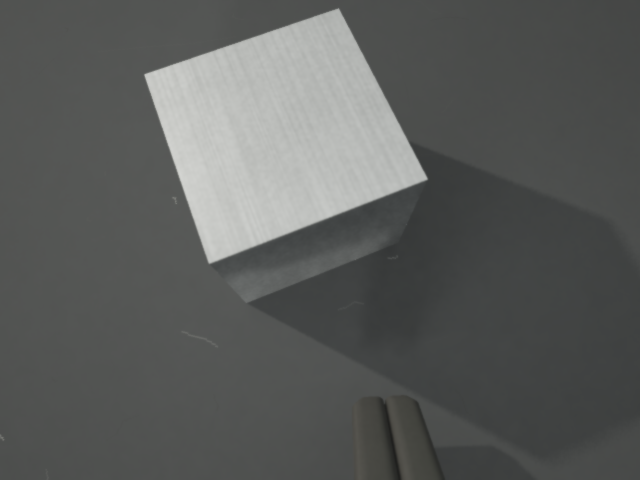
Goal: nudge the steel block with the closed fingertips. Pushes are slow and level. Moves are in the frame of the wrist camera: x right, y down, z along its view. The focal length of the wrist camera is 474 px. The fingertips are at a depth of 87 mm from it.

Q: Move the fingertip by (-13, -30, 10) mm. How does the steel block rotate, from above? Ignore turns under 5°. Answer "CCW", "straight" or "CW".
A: straight

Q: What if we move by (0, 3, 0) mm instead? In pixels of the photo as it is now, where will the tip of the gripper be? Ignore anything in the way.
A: (384, 419)
